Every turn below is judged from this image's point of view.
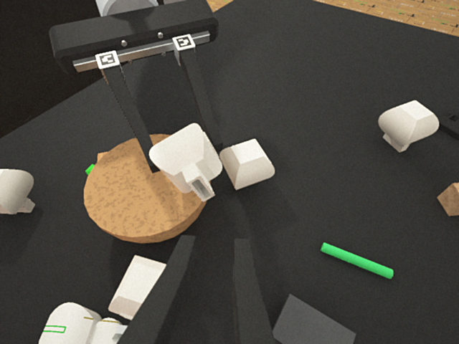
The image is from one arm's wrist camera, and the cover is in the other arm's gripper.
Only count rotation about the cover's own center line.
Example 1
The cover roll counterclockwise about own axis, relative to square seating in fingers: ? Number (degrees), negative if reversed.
17
